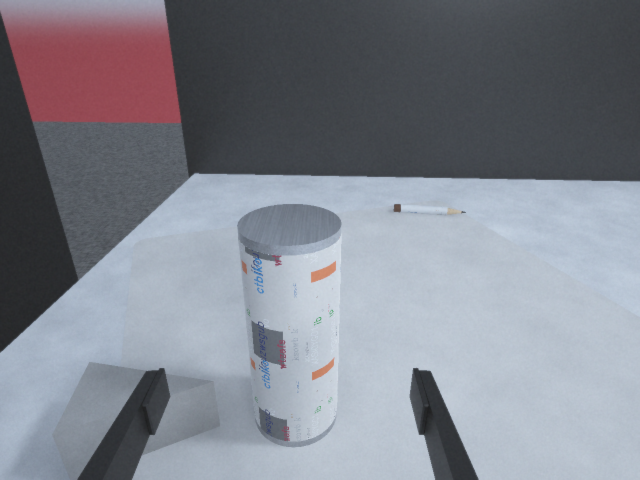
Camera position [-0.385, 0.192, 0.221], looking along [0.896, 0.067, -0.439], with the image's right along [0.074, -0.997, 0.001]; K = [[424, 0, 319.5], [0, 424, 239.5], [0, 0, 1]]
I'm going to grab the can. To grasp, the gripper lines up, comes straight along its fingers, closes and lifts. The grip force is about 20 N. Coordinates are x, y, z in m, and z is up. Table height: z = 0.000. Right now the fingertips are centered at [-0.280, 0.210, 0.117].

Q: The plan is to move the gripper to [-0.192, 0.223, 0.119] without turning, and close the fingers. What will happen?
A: It's held firmly, and lifts cleanly.

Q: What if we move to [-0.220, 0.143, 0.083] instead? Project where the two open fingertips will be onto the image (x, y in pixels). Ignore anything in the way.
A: [363, 351] and [530, 351]

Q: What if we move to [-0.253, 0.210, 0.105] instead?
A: [198, 353] and [400, 353]

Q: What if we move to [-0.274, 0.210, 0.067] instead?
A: [192, 466] and [397, 466]
